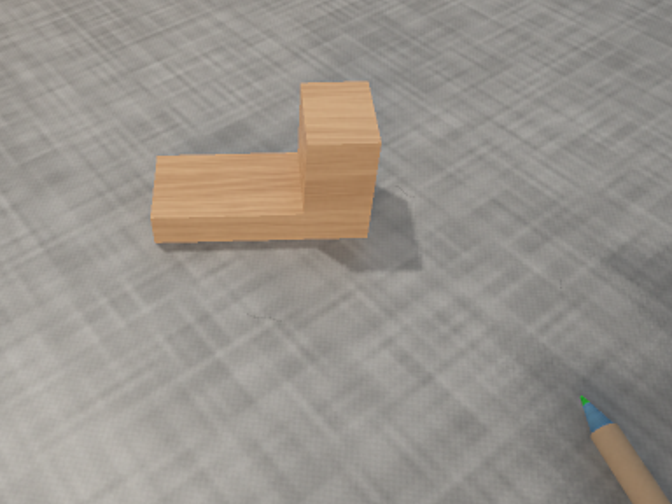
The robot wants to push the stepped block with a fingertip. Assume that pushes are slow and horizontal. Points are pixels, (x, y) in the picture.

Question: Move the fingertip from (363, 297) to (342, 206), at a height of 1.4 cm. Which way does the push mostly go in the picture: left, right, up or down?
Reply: up

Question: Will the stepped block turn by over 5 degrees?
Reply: Yes.
